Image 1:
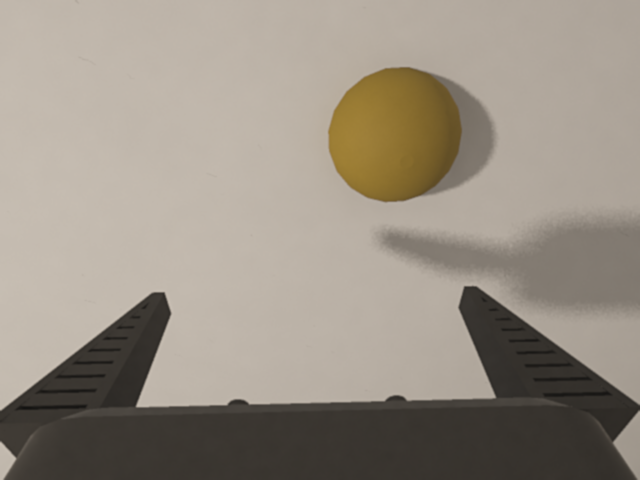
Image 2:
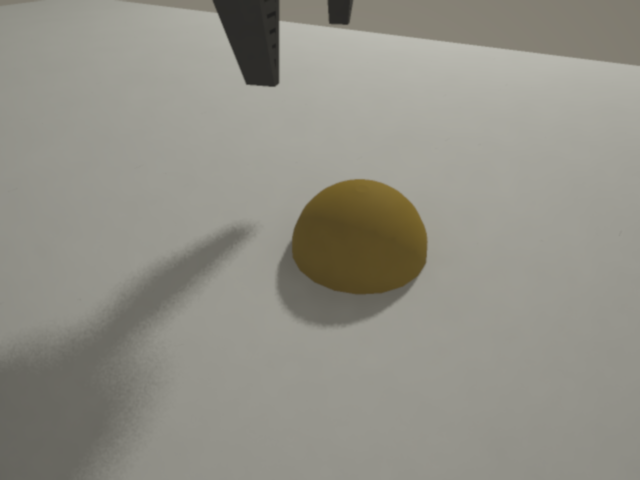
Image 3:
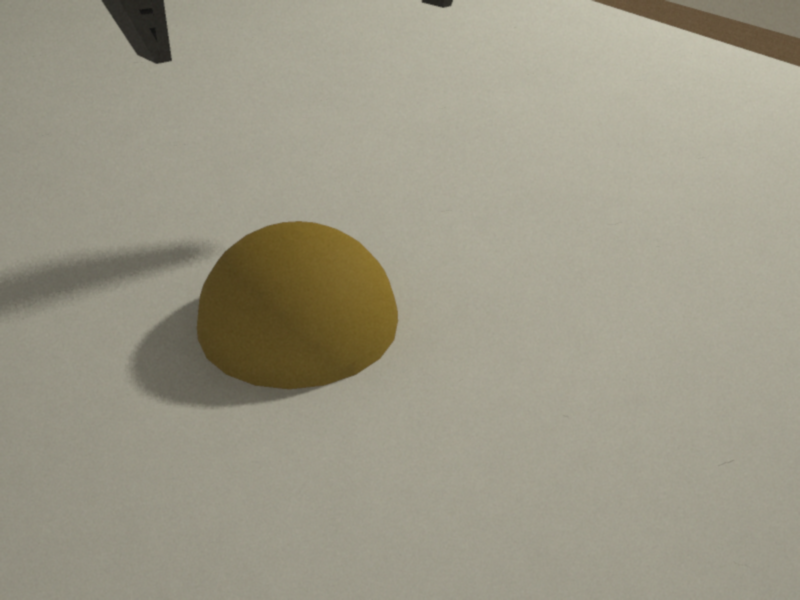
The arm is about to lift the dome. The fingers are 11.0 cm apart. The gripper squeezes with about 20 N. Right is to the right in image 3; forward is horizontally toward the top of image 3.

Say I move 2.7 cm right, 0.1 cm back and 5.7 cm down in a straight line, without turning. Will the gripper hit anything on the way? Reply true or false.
true
